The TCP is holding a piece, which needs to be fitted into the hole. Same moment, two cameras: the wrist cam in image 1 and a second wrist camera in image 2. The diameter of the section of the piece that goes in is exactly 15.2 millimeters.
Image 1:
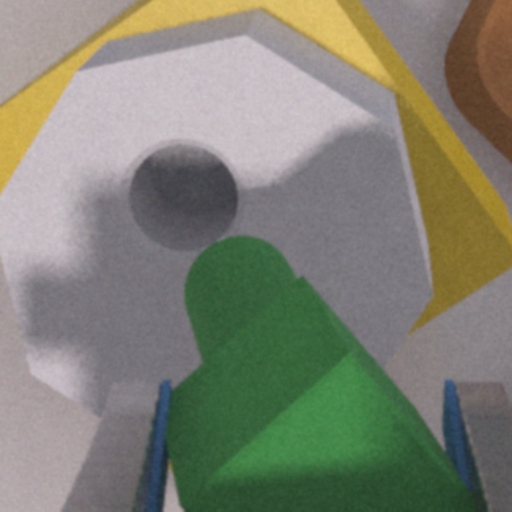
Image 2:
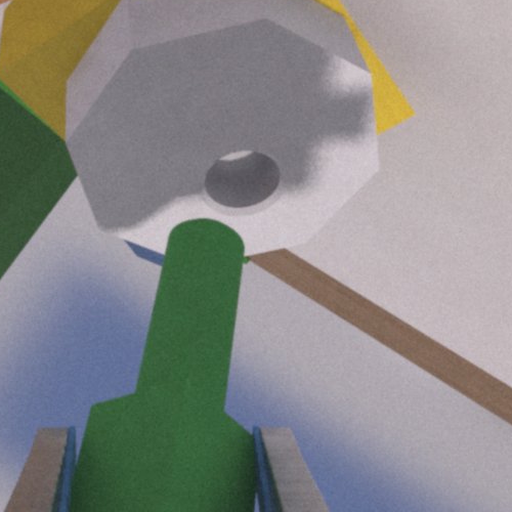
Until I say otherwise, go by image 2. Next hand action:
Tilt the piece's rear end 15 degrees right, pivoting on its tip. Shift the piece 10 mm right and 7 mm away from the camera. Then slide it straight in.

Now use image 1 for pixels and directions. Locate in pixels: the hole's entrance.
(182, 200)

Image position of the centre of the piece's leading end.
(237, 286)

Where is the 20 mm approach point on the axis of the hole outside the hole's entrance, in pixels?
(160, 248)

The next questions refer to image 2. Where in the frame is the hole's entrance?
(243, 184)

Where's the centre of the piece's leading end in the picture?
(207, 237)

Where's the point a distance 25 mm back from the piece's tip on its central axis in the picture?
(189, 344)

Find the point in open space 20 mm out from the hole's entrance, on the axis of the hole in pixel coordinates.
(258, 250)

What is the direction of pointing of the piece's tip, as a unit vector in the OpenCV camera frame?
[0.18, -0.66, 0.73]

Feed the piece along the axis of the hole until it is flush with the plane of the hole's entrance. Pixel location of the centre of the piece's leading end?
(196, 169)

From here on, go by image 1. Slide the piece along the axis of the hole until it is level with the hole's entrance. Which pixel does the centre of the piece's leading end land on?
(251, 234)

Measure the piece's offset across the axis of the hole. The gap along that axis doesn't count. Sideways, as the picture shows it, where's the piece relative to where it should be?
Too far right

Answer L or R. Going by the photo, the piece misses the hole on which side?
R
